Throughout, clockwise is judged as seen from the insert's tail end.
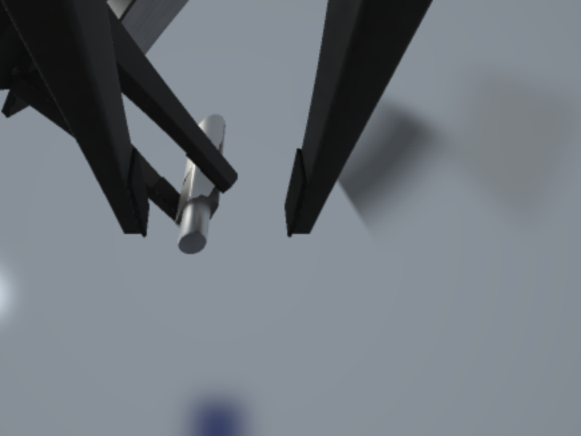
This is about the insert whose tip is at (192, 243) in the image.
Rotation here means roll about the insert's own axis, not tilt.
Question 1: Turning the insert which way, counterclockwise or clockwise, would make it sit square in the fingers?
counterclockwise
